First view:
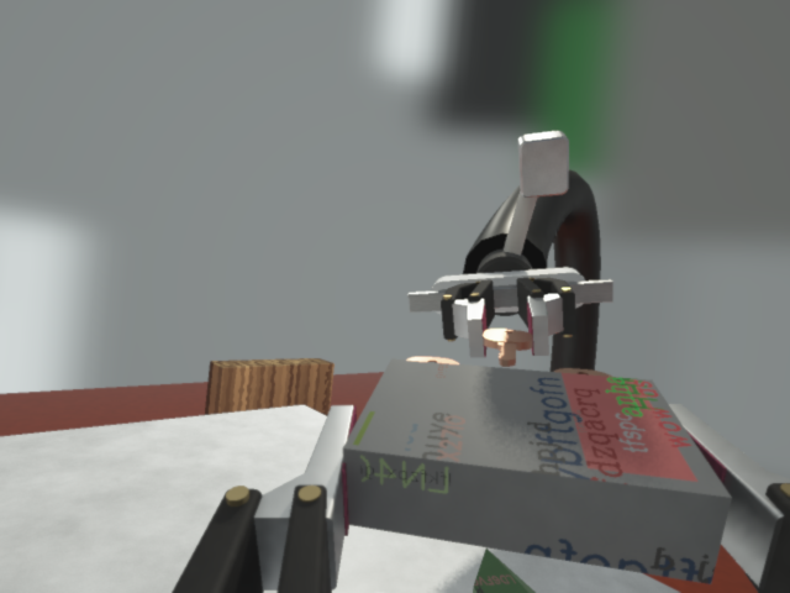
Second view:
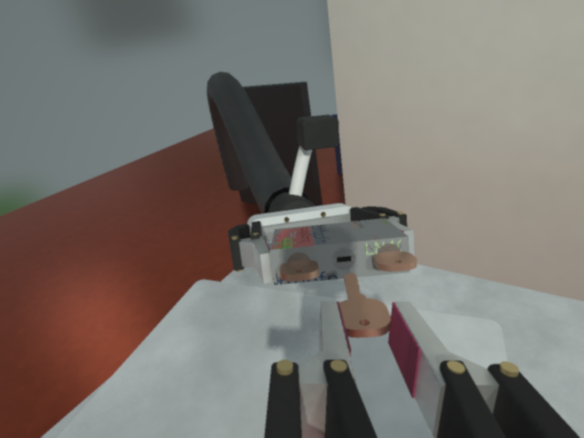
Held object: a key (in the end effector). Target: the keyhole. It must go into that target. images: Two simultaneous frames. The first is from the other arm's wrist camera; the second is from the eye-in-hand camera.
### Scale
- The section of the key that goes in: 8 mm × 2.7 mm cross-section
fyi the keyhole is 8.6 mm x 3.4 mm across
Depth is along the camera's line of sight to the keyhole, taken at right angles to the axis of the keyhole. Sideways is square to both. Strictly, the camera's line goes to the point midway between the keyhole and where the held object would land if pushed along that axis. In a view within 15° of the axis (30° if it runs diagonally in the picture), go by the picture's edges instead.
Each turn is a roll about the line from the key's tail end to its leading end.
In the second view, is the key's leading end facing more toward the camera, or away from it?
Away
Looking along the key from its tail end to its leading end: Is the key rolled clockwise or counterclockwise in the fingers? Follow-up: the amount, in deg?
Counterclockwise, 6°
